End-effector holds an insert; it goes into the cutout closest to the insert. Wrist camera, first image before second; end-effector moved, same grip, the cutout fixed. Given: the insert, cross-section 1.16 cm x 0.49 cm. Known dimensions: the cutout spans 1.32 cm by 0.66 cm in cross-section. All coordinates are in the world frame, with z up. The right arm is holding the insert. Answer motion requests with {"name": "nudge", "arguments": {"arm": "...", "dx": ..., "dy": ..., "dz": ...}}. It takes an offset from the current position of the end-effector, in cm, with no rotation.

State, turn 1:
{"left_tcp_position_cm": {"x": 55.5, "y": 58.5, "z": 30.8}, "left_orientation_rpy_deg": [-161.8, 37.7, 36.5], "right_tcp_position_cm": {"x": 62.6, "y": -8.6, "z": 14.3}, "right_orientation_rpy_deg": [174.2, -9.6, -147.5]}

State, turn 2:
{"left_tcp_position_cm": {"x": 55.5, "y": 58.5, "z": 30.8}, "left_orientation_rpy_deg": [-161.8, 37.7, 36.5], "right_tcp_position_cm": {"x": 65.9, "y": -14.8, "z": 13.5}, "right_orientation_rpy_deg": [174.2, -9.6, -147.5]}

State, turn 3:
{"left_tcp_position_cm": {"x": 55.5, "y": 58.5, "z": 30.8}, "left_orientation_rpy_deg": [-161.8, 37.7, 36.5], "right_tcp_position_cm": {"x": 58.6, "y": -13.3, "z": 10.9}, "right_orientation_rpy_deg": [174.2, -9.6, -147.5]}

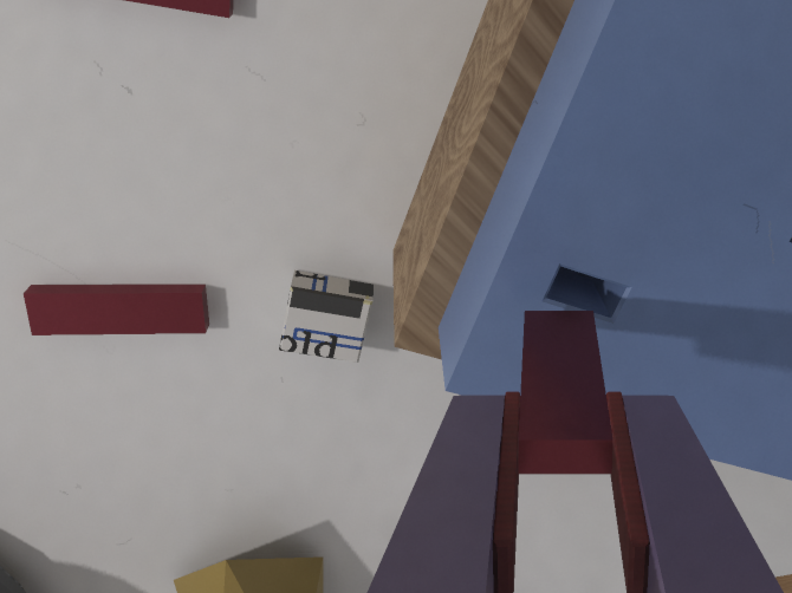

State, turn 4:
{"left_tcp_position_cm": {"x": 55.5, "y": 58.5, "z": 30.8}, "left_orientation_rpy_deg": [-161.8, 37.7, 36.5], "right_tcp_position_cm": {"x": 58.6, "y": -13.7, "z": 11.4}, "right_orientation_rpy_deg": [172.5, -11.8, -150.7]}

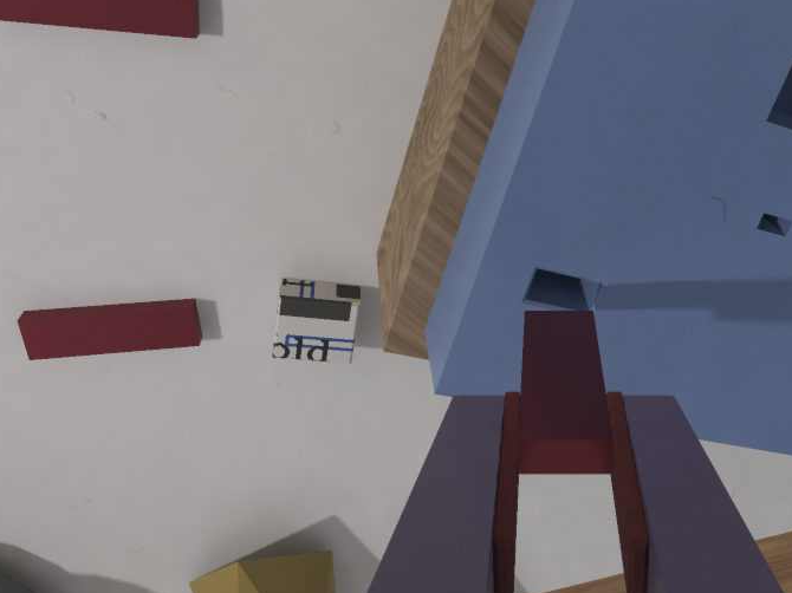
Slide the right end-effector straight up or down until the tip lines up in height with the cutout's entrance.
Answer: {"name": "nudge", "arguments": {"arm": "right", "dx": 0.0, "dy": 0.0, "dz": -1.2}}

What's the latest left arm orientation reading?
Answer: [-161.8, 37.7, 36.5]

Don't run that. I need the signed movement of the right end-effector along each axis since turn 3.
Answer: {"x": 0.0, "y": -0.4, "z": 0.5}
